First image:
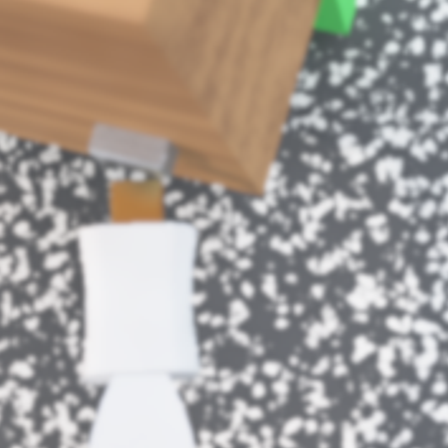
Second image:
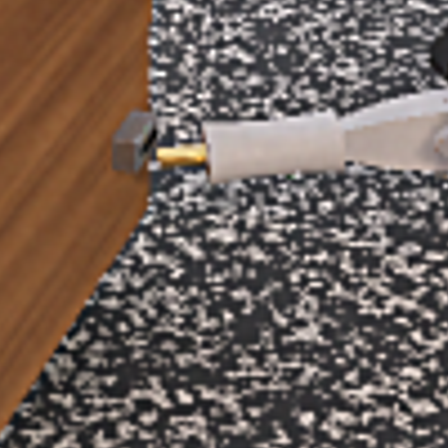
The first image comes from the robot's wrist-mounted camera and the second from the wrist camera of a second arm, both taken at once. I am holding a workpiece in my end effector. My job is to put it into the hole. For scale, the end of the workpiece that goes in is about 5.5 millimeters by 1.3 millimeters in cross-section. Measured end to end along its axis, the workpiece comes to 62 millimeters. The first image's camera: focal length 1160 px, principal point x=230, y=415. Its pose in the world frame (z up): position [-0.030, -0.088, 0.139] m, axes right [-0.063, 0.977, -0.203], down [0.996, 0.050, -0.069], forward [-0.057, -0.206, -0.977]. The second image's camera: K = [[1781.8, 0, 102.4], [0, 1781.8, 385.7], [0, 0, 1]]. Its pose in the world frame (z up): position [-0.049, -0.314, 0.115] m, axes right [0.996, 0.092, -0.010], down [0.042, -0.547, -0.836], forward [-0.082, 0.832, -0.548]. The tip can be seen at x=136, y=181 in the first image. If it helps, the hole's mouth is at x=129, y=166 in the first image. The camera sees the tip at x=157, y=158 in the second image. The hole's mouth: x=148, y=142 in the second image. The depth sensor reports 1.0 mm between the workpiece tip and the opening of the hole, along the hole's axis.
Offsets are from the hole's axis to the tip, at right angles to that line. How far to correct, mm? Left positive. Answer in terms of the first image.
1.2 mm
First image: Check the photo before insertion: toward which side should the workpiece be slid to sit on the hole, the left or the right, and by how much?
The left, 1.2 mm
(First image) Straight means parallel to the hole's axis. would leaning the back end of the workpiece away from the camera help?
yes
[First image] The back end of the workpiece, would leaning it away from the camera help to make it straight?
Yes
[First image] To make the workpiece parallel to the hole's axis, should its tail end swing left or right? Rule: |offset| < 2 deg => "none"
Left
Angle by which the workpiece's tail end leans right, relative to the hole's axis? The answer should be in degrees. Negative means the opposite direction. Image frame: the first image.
+16.7
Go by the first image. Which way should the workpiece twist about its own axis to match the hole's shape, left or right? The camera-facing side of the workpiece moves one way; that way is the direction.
Left
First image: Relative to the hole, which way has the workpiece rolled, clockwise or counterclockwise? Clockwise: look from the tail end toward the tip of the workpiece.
Clockwise
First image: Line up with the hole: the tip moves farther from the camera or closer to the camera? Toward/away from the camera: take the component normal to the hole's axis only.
Closer
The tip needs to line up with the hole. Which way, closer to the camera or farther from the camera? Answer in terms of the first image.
Closer
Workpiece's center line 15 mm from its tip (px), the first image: x=140, y=319
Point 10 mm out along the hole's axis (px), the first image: x=102, y=258
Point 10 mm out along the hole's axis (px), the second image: x=232, y=153
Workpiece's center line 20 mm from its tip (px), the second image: x=327, y=141
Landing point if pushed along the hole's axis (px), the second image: x=150, y=157
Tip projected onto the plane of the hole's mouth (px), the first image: x=139, y=173
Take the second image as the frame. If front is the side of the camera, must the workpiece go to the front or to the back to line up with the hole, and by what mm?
To the front, 1.4 mm.
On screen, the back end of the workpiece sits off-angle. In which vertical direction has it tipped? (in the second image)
Up
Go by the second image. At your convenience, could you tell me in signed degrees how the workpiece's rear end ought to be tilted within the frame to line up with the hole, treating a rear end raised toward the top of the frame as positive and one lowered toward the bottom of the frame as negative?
-13.3°
